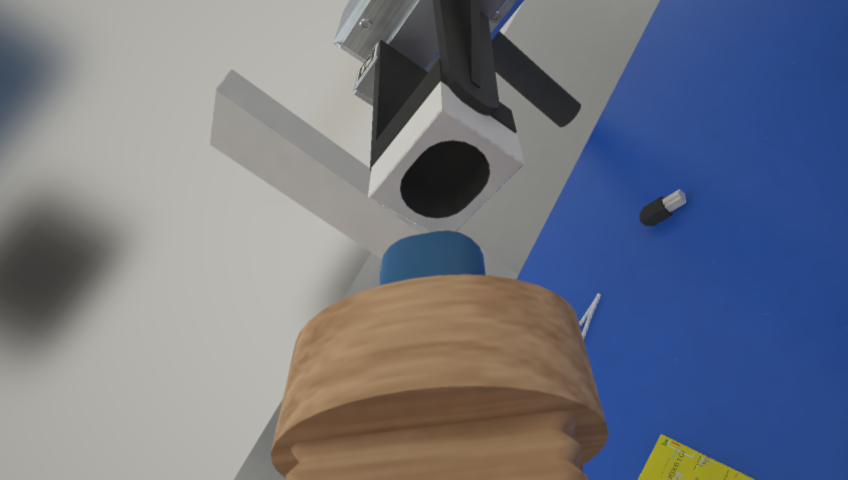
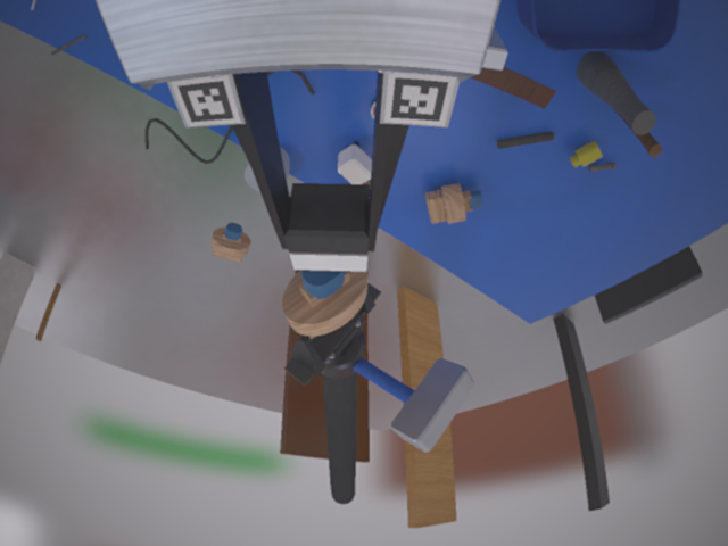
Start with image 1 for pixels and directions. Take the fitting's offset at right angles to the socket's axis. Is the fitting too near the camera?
No
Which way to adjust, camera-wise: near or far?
Near.
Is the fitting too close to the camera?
No.
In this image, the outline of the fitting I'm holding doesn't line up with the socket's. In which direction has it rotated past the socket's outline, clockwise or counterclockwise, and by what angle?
Clockwise, 40.7°.
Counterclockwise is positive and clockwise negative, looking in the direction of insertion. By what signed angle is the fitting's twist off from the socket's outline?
-40.7°
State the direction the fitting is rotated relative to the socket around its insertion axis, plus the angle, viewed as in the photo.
clockwise, 40.7°
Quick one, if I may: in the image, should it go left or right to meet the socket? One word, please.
right
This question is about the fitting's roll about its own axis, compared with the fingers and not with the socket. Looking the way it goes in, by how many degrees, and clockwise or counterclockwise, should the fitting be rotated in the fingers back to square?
It should be rotated 13.2° clockwise back to square.
